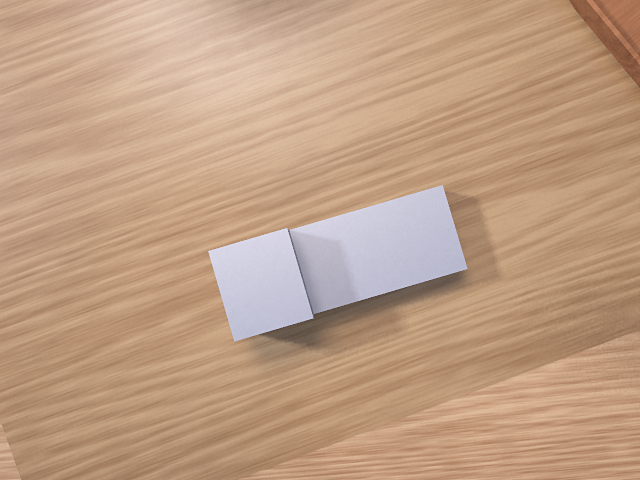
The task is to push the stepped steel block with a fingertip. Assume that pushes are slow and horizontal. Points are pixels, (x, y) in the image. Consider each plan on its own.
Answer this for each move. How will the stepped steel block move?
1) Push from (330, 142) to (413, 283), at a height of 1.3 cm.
It slides, and turns clockwise by about 40° (seen from above).
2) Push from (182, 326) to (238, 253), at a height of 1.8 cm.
It slides, and turns clockwise by about 10° (seen from above).
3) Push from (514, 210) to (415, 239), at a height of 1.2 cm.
It slides along with almost no turn.
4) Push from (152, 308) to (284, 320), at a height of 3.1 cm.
It slides, and turns counterclockwise by about 20° (seen from above).
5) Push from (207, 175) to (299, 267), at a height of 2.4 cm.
It slides, and turns counterclockwise by about 20° (seen from above).
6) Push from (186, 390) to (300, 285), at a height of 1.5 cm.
It slides along with almost no turn.
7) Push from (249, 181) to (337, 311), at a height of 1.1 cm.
It slides, and turns counterclockwise by about 45° (seen from above).
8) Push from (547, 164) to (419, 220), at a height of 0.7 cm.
It slides along with almost no turn.
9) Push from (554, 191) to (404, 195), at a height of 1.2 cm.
It slides, and turns counterclockwise by about 10° (seen from above).
